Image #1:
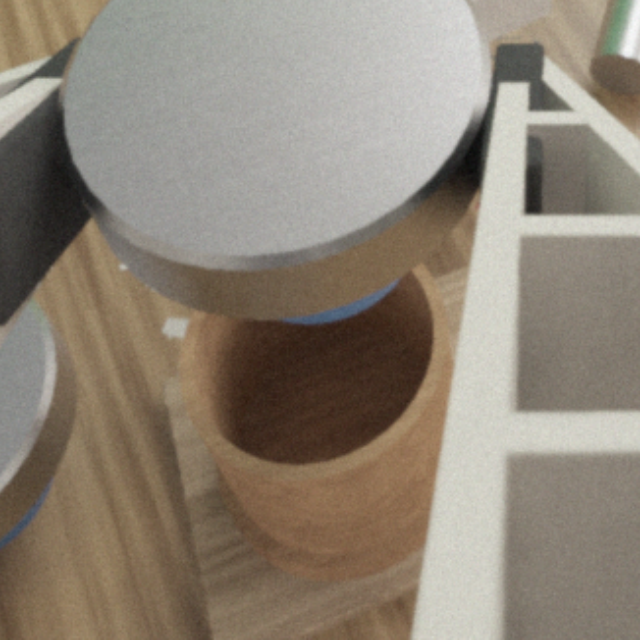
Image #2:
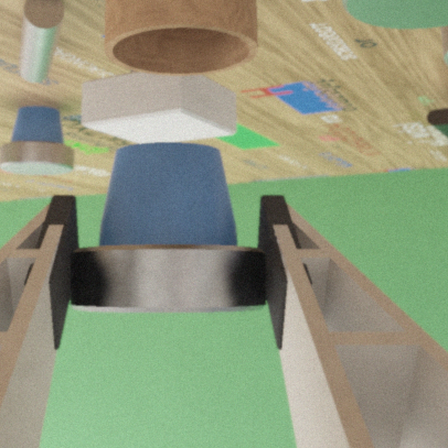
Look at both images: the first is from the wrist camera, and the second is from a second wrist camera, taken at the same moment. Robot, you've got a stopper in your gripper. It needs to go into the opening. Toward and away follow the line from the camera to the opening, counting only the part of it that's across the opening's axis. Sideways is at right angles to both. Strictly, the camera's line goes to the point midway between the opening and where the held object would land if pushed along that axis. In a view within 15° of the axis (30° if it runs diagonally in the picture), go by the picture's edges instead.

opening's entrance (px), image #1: (315, 342)
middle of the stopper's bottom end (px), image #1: (322, 229)
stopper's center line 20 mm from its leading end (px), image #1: (300, 147)
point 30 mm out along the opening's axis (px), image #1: (282, 243)
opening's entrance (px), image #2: (181, 52)
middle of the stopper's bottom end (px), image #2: (168, 152)
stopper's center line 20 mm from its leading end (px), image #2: (168, 237)
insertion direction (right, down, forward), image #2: [0.00, -0.98, 0.21]
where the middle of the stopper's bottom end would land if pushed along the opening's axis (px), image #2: (168, 60)
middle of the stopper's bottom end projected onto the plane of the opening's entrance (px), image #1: (343, 305)

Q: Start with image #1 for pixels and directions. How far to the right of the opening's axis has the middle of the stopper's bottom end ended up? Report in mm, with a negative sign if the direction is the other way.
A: +5

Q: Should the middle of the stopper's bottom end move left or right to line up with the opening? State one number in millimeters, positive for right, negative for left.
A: -5

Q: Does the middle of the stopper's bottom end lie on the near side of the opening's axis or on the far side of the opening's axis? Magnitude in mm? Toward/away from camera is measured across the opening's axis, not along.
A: far side, 4 mm
